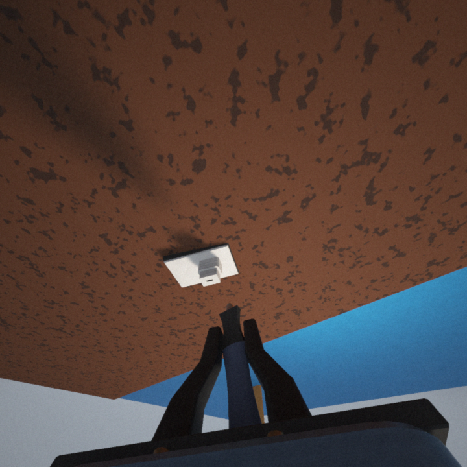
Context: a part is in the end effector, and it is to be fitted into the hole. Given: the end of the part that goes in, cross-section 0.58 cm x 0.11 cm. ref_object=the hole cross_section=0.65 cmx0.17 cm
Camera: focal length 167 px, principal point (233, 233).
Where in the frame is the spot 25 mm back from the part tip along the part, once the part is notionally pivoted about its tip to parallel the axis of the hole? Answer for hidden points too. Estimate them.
(230, 341)

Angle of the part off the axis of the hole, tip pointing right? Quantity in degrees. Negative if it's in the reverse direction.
-3

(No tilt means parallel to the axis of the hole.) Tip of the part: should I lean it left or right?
Right.

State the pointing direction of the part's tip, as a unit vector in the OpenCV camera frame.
[-0.13, -0.44, 0.89]

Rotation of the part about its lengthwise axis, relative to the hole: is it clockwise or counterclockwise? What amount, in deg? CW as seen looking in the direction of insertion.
Hard to tell from this view: somewhere between 16 degrees clockwise and 35 degrees counterclockwise. I'd look again from closer, or from another side.

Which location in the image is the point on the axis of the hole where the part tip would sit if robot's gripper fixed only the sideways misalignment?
(208, 307)

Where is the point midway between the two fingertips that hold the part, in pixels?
(233, 329)

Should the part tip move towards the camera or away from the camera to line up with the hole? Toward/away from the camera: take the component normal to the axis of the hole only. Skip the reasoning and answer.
Away

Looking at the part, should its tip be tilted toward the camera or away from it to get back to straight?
toward

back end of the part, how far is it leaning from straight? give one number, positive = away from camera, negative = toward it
-8°

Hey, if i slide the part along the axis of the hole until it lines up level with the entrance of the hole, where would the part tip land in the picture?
(227, 277)

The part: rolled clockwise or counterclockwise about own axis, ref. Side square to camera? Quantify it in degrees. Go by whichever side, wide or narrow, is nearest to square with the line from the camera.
Can't tell exactly from this view: probably between 0 degrees and 50 degrees counterclockwise. A closer look or another angle would help.

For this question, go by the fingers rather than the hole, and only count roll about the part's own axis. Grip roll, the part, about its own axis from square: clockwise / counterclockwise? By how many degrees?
Can't tell exactly from this view: probably between 7 degrees counterclockwise and 58 degrees counterclockwise. I'd look again from closer, or from another side.

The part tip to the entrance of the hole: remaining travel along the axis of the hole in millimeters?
25.0 mm

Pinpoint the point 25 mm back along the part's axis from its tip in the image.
(233, 337)

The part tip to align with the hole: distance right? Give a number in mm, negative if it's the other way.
-14.8
